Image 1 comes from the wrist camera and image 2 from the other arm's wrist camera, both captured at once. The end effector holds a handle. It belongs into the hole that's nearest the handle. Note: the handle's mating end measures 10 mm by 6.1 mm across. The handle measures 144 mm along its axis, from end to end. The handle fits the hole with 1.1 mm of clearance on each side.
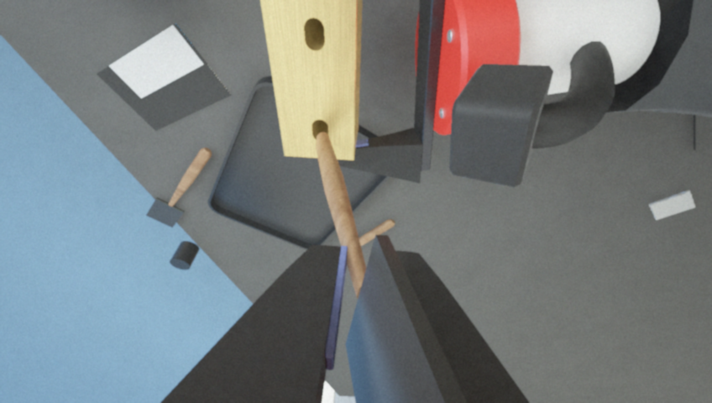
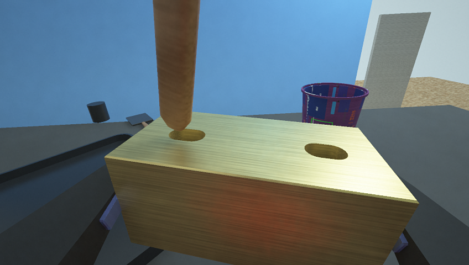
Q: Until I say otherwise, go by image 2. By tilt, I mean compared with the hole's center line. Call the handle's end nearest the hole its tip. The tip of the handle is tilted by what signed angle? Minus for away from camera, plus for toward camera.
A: -19°
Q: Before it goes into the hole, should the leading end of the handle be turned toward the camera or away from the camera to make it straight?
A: toward
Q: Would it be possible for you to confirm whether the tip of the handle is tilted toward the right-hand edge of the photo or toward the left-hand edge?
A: It is tilted toward the left-hand edge.
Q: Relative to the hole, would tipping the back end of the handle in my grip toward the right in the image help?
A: No
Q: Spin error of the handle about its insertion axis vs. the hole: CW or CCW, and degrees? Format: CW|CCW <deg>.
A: CW 11
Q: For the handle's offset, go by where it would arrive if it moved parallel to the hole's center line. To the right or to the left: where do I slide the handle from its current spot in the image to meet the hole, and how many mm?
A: To the right, 3.2 mm
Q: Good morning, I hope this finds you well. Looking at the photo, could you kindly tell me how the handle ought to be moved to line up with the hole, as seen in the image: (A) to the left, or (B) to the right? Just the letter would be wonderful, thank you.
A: B
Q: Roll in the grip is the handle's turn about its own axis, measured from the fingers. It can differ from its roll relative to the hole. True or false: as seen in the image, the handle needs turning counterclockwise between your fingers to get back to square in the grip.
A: True
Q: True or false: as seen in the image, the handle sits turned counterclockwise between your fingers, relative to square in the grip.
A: False
